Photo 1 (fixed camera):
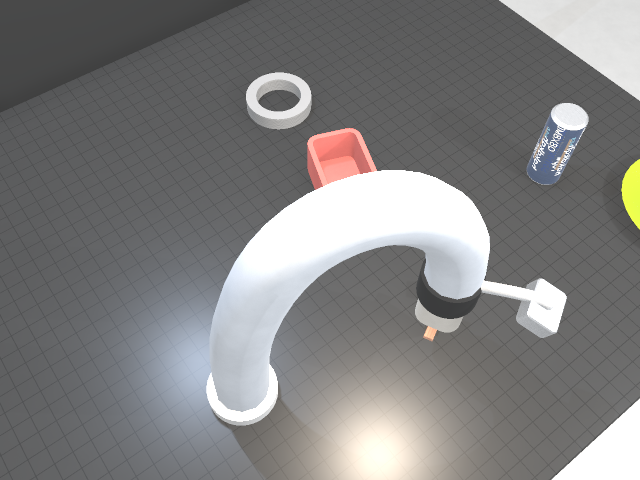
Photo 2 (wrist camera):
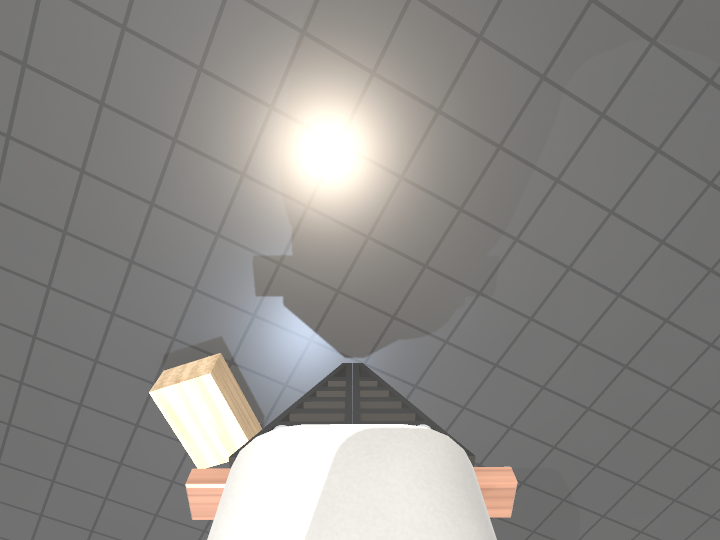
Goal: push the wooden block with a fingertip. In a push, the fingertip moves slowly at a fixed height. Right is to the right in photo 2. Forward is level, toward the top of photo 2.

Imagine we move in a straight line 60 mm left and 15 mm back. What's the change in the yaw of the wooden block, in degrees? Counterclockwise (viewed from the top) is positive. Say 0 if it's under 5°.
32

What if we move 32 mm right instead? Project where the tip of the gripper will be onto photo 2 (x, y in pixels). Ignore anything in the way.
(433, 367)

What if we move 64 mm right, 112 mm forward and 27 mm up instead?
(619, 35)
